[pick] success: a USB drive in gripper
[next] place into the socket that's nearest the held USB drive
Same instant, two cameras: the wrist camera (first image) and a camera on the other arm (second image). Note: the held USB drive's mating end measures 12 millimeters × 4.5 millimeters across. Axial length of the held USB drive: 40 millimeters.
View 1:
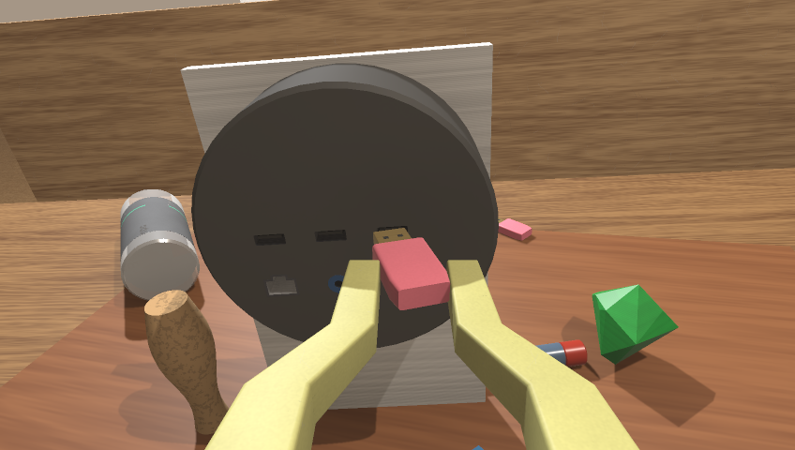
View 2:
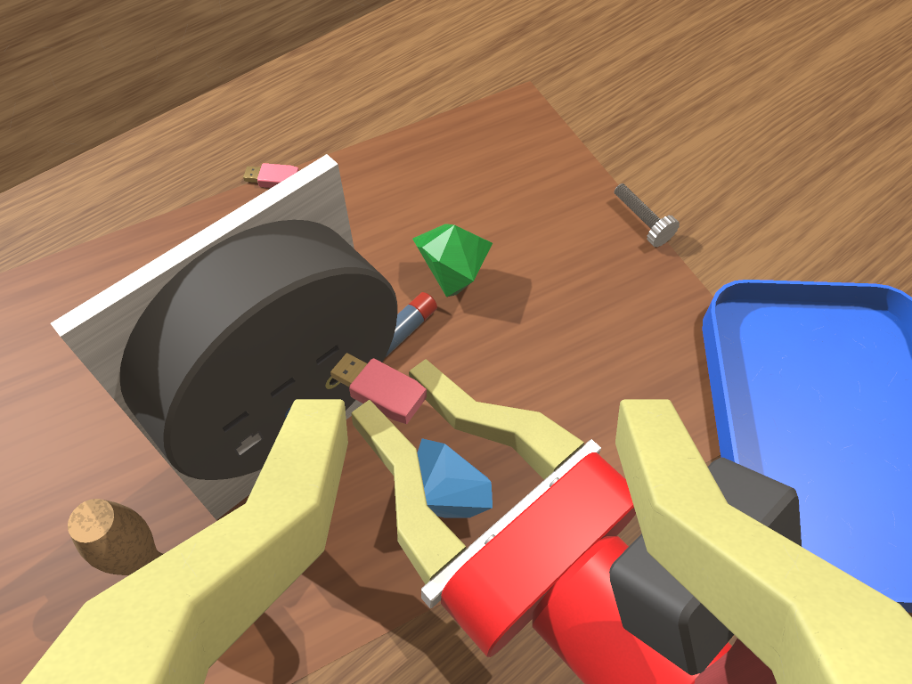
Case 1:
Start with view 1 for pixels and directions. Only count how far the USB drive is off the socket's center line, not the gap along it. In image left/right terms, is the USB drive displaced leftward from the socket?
Yes
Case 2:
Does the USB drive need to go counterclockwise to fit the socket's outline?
Yes
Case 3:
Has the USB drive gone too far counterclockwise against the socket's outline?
No
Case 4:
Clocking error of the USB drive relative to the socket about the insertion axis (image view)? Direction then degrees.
CW 4 deg
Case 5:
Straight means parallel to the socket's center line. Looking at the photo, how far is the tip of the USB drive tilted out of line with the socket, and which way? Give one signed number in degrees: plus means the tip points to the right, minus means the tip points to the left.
-16°
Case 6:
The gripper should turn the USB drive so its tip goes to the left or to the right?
So the tip goes to the right.
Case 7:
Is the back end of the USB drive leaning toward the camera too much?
Yes
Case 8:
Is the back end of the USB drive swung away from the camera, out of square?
No
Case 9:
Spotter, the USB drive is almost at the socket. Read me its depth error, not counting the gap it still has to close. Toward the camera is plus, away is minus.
+4.4 mm
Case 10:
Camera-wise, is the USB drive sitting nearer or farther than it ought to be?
nearer
